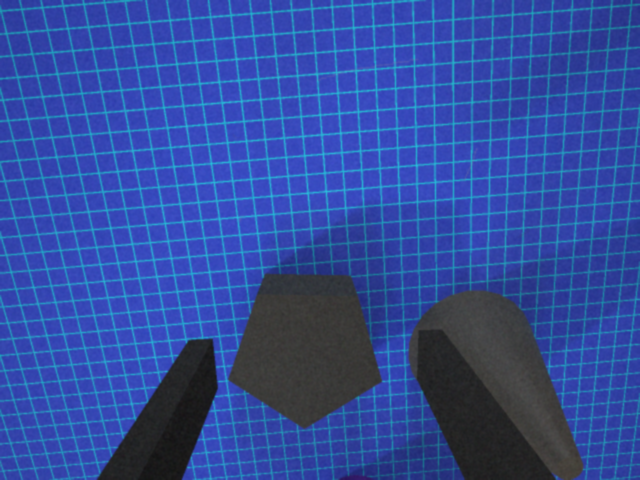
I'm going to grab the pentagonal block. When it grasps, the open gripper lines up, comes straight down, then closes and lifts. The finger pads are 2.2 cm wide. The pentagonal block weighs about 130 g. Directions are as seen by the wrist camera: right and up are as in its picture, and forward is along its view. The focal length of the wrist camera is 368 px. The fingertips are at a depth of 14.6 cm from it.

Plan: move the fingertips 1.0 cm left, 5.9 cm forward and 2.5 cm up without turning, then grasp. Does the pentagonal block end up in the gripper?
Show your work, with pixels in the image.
Open fingertips: (229, 280) and (371, 275)
Their height above the table: 1.1 cm
Way in: clear.
The fingers overlap it by 2.2 cm from their tips.
Width at the pads: 5.5 cm
Once gripped, the pads press on it about 20° from head-on.
Weight: about 130 g
Center of mass: (306, 342), 3.3 cm horizontally from the middle of where it's gripped
The pads can hold that.
Answer: Yes
